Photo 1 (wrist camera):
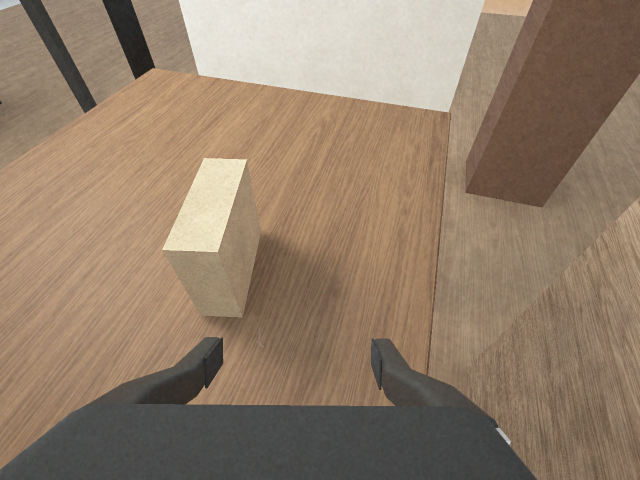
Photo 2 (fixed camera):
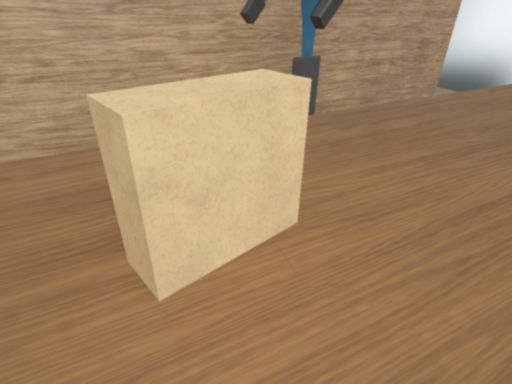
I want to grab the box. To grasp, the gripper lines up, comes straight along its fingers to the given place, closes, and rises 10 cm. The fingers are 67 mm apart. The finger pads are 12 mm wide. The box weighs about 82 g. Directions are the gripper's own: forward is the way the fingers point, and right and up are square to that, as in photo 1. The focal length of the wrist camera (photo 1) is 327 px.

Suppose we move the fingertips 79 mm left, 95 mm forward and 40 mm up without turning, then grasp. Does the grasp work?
Yes

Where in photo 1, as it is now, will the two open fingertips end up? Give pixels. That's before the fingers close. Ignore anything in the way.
[151, 241] and [243, 242]
